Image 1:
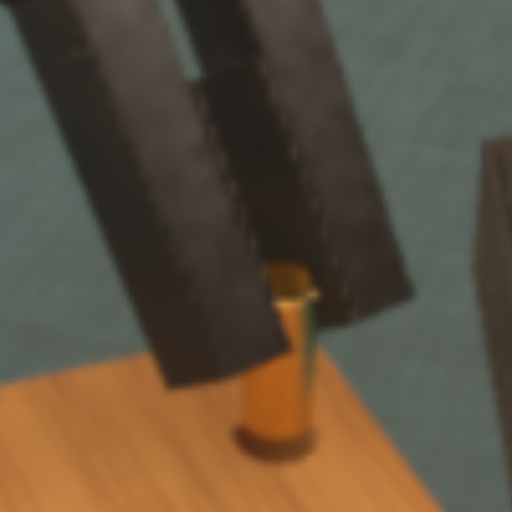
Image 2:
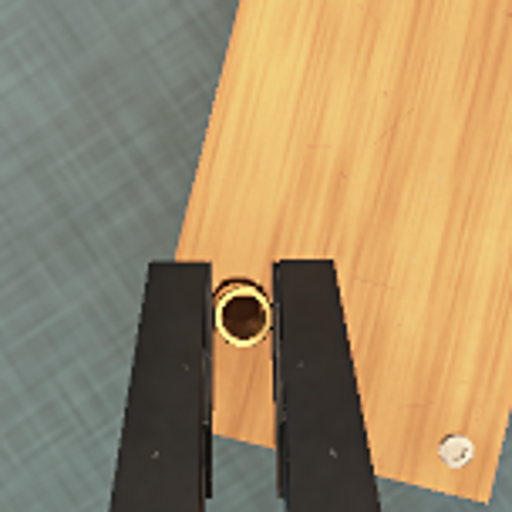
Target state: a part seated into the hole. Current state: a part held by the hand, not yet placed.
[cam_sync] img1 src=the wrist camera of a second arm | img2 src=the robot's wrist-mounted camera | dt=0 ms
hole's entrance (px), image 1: (276, 435)
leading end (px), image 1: (276, 414)
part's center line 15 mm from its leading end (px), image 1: (280, 282)
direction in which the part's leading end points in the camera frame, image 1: [0.00, 0.88, 0.47]
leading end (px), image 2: (239, 311)
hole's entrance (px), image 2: (239, 308)
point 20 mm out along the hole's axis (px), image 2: (238, 323)
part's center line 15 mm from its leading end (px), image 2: (243, 316)
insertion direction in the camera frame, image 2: [0.00, 0.06, 1.00]
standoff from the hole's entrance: 2.4 mm
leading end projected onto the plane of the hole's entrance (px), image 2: (239, 309)
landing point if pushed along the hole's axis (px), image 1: (275, 435)
